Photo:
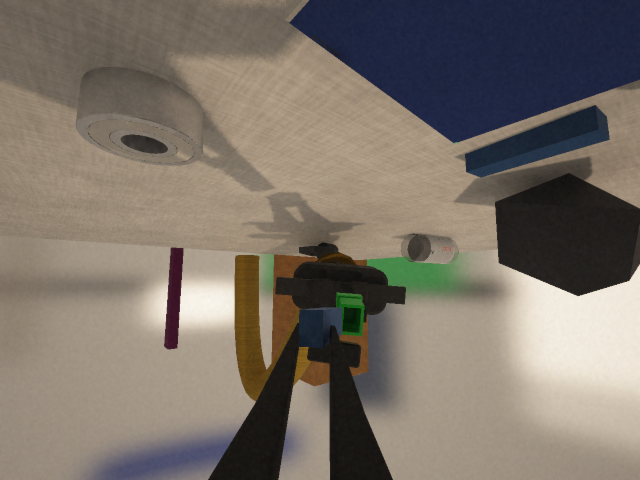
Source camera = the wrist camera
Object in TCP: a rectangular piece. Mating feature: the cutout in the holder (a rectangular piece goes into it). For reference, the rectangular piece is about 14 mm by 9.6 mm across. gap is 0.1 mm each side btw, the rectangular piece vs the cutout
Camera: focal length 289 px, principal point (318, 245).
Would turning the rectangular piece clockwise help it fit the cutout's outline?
Yes.
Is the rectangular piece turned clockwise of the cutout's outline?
No.
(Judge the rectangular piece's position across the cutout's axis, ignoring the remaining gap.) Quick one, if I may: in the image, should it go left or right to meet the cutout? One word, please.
right
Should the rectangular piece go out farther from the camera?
Yes
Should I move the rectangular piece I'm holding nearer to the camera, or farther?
I should move it farther.
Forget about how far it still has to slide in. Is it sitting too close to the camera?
Yes
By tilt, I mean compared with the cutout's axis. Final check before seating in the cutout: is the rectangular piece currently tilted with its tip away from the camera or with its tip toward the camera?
It is tilted with its tip 14° away from the camera.
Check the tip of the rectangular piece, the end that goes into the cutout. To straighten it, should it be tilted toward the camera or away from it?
Toward the camera
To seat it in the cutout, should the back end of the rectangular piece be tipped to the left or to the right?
right
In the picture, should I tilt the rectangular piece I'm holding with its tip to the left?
Yes
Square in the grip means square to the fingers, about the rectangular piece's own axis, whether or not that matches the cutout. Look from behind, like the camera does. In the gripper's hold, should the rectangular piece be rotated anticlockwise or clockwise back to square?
It should be rotated clockwise by 4 degrees.
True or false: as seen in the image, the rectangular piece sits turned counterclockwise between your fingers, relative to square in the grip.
True
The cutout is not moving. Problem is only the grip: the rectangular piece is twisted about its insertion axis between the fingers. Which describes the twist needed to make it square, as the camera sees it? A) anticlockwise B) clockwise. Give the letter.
B
